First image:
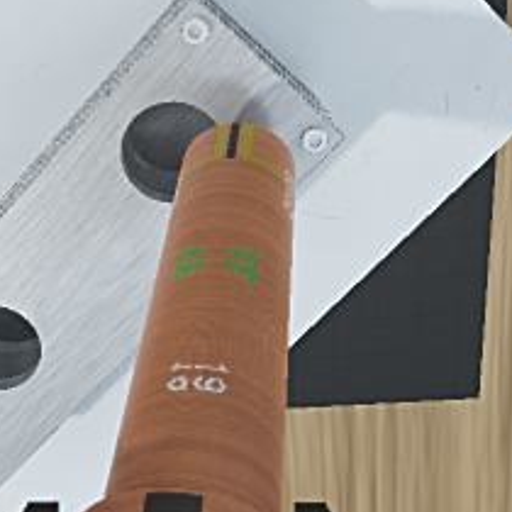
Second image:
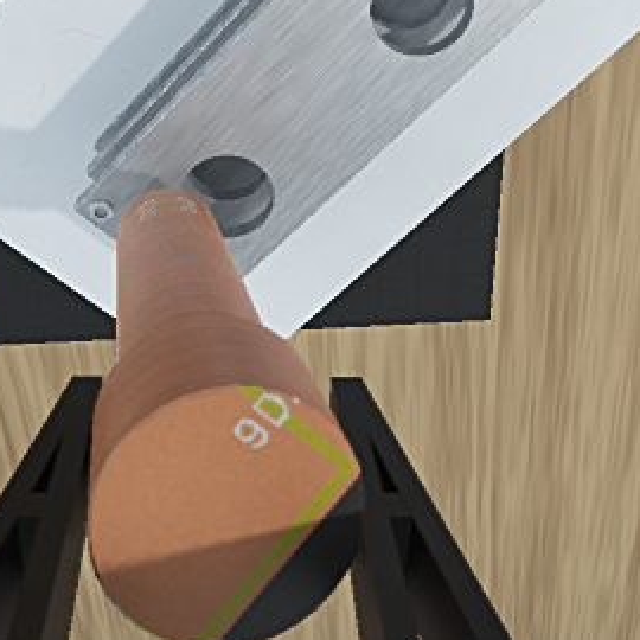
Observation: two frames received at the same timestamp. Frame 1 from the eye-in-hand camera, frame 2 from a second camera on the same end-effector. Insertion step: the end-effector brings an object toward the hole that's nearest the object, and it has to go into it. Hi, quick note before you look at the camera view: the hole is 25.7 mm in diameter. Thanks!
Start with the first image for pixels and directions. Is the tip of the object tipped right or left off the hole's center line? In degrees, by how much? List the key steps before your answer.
Tip at (238, 171)
50 mm back along its center line: (216, 329)
If it were straight, that would be at (256, 260)
The difference has a component of 43.9 px left
At about 5.82 px/mm, that's 43.9 / 5.82 = 7.5 mm
Its back end leans asin(7.5 / 50) = 9° that way, so its tip points right
So: right, 9°

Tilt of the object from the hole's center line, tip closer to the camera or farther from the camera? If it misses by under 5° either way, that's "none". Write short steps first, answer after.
Tip at (238, 171)
50 mm back along its center line: (216, 329)
If it were straight, that would be at (256, 260)
The difference has a component of 72.6 px farther from the camera
At about 5.26 px/mm, that's 72.6 / 5.26 = 13.8 mm
Its back end leans asin(13.8 / 50) = 16° that way, so its tip points closer to the camera
So: closer
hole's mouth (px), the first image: (173, 153)
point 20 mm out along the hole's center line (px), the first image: (171, 178)
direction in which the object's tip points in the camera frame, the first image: [0.12, -0.60, 0.79]
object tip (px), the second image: (167, 238)
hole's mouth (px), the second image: (227, 197)
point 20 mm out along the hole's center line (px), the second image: (227, 237)
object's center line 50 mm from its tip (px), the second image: (183, 309)
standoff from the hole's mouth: 18.4 mm
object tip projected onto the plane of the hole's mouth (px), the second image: (172, 201)
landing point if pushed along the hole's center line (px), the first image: (234, 149)
